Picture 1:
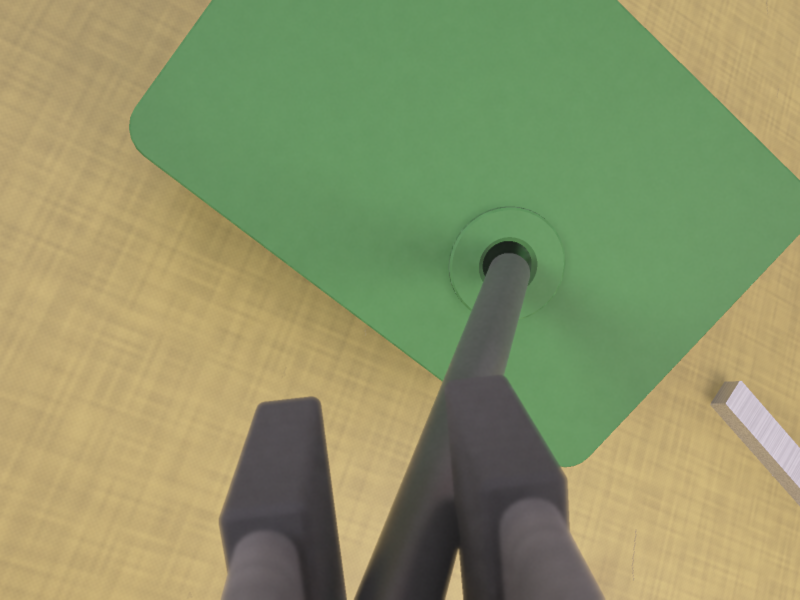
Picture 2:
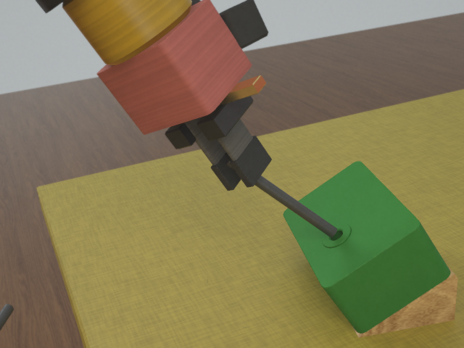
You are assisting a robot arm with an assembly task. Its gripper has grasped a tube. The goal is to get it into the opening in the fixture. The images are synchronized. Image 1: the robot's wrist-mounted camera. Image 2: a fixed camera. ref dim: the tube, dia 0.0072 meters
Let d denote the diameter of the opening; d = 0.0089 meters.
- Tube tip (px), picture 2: (333, 232)
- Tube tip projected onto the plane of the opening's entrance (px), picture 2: (335, 235)
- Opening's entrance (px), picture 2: (335, 234)
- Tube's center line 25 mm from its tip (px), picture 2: (302, 211)
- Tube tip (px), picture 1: (509, 272)
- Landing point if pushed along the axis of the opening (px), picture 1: (506, 269)
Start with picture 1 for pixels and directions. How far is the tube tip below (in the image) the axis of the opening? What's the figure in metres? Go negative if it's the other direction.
0.001
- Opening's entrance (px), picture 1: (508, 266)
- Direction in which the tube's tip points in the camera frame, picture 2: [0.80, 0.55, 0.21]
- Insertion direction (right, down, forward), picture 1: [-0.07, -0.27, 0.96]
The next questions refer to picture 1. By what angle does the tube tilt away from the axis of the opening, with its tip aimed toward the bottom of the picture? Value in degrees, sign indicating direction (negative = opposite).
-8
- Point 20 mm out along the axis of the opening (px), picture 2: (320, 212)
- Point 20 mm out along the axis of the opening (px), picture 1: (536, 297)
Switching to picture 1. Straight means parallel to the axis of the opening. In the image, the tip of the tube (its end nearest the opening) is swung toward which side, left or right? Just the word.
right
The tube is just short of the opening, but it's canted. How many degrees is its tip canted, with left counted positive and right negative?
-19°
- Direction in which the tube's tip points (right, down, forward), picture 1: [0.26, -0.40, 0.88]
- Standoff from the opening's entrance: 0.002 m
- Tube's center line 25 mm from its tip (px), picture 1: (488, 336)
